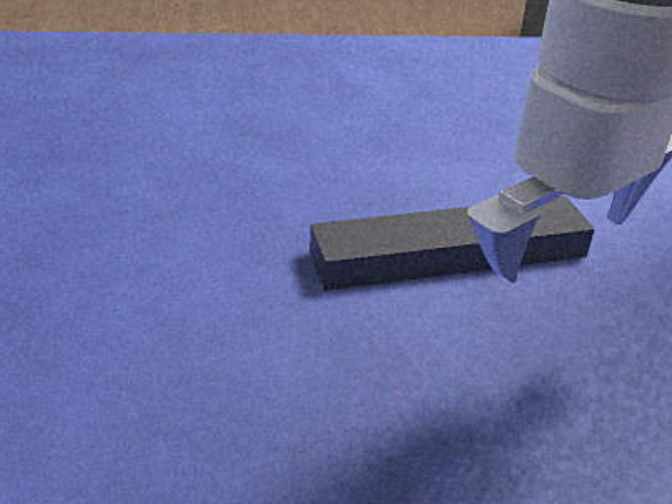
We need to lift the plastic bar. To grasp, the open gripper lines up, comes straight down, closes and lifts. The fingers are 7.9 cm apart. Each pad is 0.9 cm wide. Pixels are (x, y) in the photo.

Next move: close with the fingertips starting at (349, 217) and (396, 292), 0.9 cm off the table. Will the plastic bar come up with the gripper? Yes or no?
Yes
